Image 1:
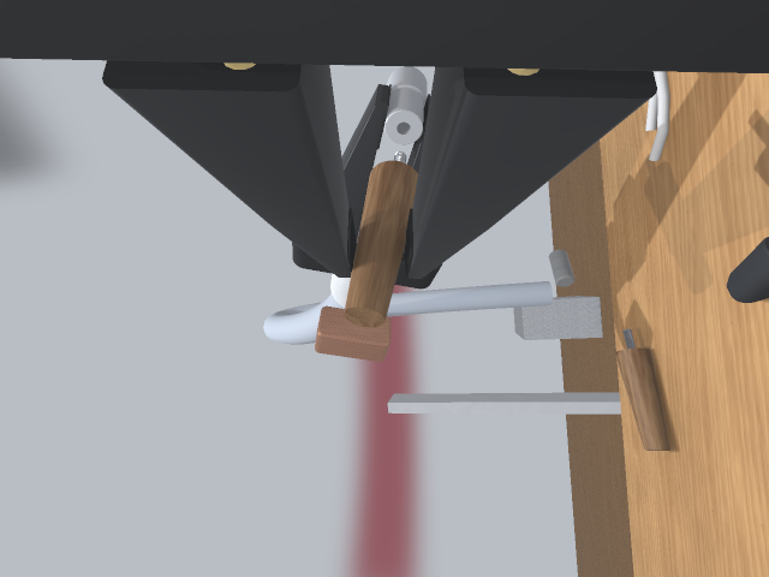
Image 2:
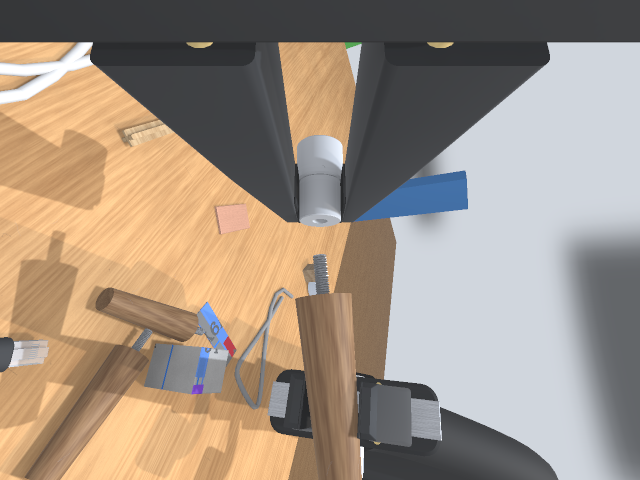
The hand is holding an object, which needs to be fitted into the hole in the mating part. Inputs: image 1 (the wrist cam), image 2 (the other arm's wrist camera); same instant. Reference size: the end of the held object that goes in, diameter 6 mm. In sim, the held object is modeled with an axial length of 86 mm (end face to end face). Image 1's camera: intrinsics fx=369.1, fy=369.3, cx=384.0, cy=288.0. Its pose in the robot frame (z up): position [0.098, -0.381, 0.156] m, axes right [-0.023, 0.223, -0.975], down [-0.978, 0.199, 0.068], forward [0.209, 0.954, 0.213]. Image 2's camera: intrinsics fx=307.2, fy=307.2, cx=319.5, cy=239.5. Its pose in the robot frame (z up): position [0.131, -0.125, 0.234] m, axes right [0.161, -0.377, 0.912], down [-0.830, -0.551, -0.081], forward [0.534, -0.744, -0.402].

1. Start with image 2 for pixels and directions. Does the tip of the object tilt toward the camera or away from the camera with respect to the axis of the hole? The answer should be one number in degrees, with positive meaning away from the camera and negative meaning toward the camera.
2
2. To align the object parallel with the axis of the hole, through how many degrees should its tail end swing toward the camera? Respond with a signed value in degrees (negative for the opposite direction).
-2
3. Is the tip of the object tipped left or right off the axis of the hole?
left
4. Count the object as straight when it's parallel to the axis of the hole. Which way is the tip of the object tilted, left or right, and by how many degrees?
Left, 5 degrees
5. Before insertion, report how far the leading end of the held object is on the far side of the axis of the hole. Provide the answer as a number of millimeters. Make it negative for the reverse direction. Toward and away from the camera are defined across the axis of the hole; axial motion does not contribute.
-3.5
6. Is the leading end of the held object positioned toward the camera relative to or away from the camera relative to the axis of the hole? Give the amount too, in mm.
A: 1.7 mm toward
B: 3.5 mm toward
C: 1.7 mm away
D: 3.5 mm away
B
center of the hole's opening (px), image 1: [403, 128]
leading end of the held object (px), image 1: [400, 156]
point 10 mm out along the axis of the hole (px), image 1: [402, 141]
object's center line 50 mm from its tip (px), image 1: [382, 238]
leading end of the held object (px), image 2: [319, 255]
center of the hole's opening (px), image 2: [320, 221]
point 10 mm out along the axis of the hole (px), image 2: [320, 242]
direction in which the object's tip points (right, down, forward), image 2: [-0.09, -0.96, 0.27]
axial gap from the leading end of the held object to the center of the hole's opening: 16.4 mm
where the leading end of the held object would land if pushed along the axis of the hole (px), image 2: [319, 218]
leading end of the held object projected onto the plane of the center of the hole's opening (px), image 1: [402, 134]
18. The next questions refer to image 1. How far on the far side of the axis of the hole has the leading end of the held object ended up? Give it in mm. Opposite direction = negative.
3.5
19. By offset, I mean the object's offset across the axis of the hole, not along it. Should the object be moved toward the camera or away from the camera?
toward the camera
